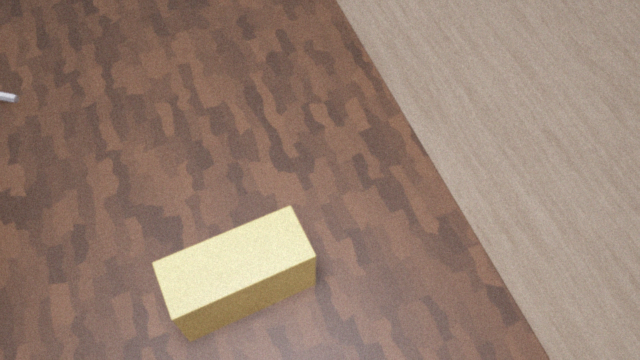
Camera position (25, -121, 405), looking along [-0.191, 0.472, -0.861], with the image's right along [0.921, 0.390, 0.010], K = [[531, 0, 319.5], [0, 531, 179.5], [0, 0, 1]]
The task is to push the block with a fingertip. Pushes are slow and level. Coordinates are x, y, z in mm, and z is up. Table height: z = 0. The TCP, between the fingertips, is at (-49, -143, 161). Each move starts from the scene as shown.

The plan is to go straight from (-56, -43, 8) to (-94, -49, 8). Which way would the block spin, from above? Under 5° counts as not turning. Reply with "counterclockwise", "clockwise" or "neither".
clockwise

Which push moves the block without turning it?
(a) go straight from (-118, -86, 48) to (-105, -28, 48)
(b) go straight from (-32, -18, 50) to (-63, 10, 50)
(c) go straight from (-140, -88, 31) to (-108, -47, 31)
(c)
